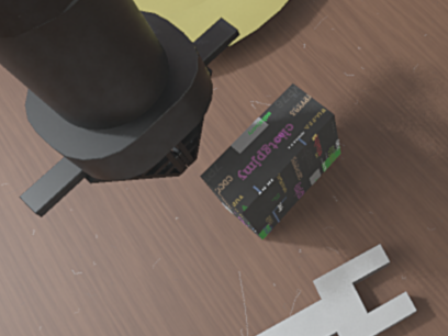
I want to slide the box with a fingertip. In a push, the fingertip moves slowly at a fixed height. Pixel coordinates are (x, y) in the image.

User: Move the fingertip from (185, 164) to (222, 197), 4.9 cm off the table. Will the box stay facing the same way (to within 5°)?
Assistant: No.
